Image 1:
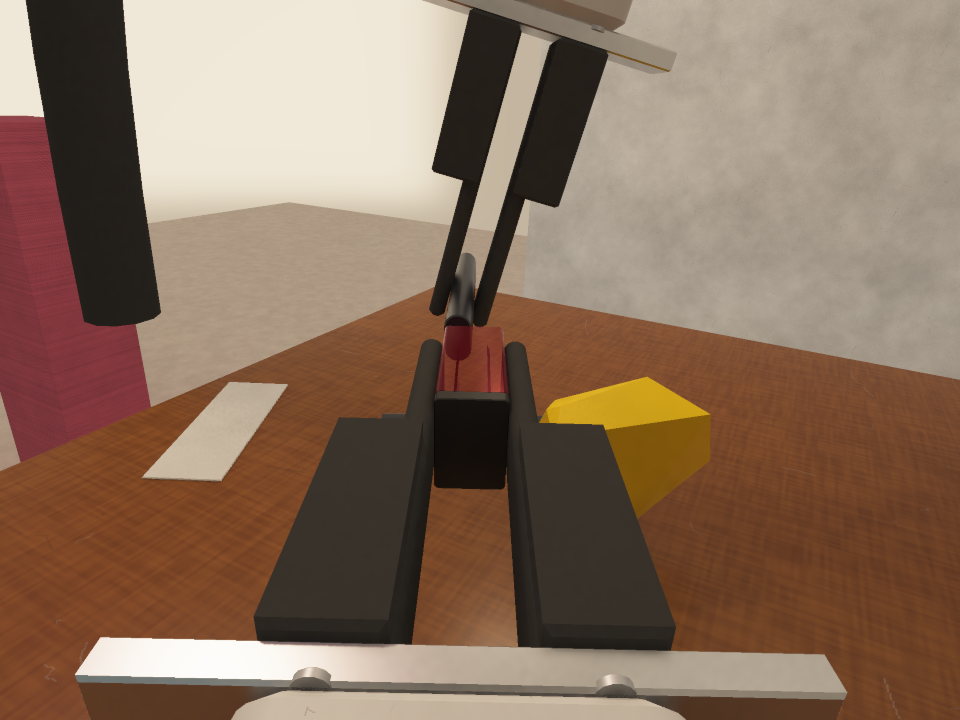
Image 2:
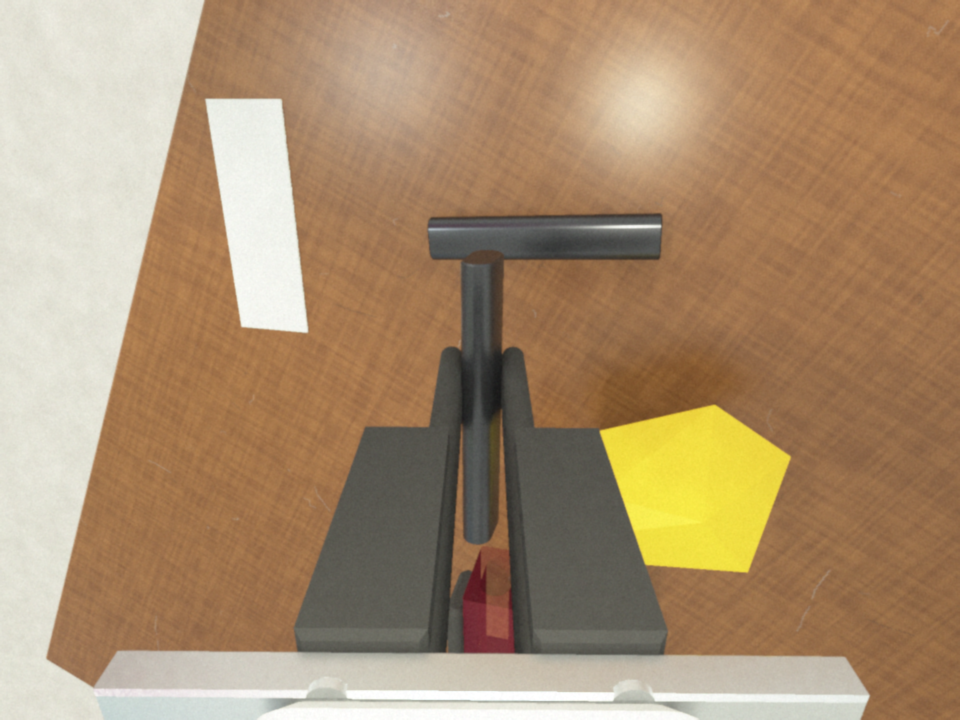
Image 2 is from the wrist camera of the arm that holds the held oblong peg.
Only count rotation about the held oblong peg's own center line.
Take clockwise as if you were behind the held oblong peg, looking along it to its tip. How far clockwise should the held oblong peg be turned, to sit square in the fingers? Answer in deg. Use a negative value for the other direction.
-16

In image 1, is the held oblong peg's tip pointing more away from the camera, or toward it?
Toward

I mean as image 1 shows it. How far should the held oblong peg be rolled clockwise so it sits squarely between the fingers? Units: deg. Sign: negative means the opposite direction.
16

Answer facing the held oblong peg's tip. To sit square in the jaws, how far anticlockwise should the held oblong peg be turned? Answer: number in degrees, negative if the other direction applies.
-16
